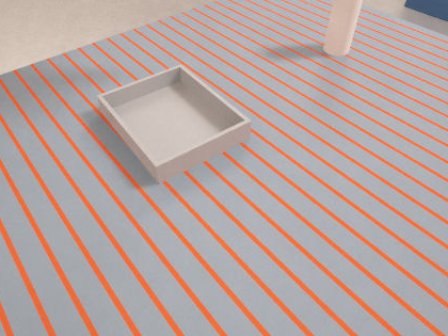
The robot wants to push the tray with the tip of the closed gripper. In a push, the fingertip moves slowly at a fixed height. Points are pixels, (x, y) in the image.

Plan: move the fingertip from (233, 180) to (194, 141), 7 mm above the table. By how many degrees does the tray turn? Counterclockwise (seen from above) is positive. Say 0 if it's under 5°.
0
